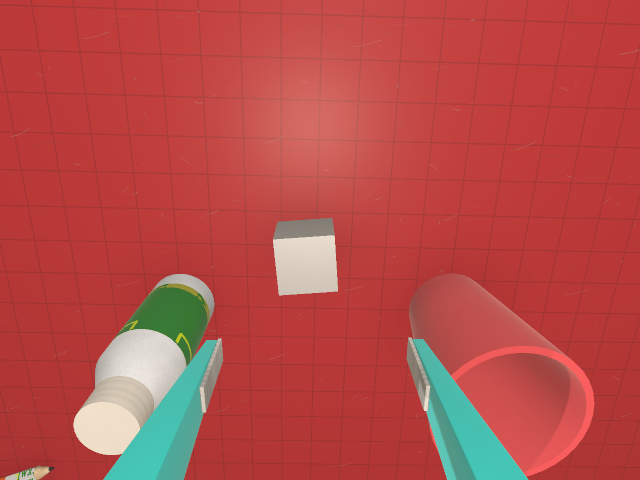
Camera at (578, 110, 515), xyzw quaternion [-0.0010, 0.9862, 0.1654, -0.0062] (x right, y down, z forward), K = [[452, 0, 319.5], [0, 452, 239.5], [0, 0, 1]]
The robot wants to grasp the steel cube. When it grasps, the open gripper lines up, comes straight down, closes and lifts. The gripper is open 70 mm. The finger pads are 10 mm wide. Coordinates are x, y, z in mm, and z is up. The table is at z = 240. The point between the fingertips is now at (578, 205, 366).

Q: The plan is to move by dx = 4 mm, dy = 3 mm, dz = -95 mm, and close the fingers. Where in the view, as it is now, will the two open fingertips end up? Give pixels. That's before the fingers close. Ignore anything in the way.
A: (246, 263) and (367, 262)

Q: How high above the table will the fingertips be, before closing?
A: 32 mm

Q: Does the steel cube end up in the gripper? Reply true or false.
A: true
